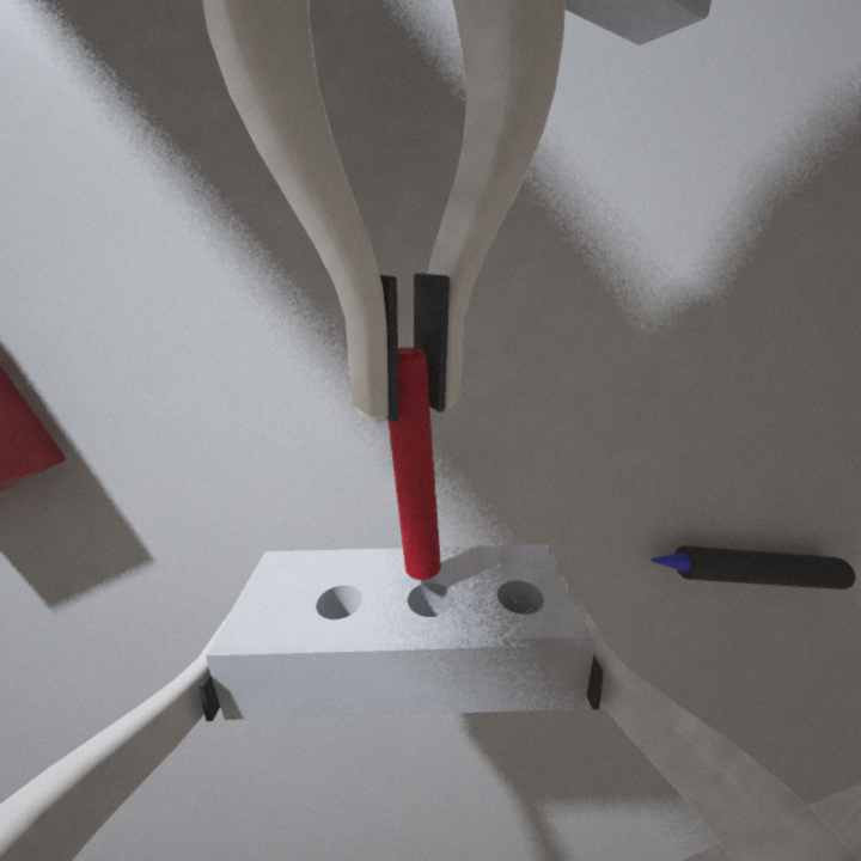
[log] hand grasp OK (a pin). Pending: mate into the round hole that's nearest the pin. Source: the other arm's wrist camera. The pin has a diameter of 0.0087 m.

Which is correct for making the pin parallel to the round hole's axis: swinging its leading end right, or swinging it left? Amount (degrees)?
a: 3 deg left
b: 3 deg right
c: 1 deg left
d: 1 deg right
a

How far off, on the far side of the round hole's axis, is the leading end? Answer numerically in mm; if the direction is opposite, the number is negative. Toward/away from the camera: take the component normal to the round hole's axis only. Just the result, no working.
5.0

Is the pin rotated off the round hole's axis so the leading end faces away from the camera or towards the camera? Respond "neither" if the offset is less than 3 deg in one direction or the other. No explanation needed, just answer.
neither

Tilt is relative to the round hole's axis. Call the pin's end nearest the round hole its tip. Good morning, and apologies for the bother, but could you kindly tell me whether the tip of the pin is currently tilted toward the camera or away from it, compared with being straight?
Away
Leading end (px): (423, 570)
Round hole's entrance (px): (430, 599)
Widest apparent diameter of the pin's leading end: 27 px
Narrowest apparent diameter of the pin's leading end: 19 px
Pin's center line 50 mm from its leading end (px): (404, 366)
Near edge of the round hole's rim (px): (430, 617)
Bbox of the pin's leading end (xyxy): [410, 561, 436, 580]
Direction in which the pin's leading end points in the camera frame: [0.07, 0.92, 0.38]
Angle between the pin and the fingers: 5 deg
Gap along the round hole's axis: 4.1 mm
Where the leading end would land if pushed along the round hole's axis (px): (423, 584)
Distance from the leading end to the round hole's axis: 5.2 mm
